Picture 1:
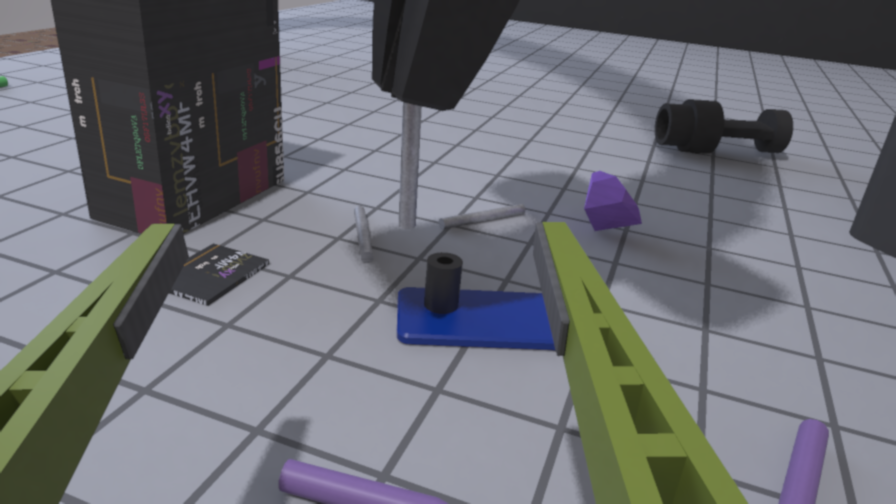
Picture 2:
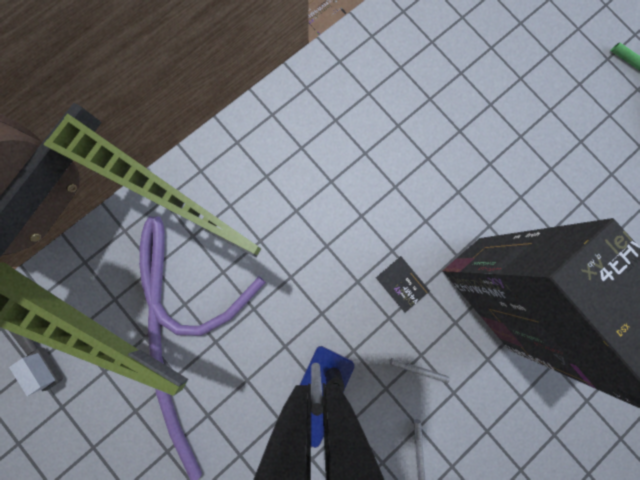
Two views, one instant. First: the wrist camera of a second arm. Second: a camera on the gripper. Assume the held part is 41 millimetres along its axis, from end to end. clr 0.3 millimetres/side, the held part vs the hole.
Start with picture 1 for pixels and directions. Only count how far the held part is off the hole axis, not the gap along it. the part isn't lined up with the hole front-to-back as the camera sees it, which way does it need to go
back, away from the camera

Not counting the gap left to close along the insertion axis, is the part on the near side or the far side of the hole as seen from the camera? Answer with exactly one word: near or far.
near

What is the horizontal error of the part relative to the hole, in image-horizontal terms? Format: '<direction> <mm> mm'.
left 11.4 mm

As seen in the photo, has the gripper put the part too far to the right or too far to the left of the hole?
It has put it too far to the left.

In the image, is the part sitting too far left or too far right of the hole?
Left
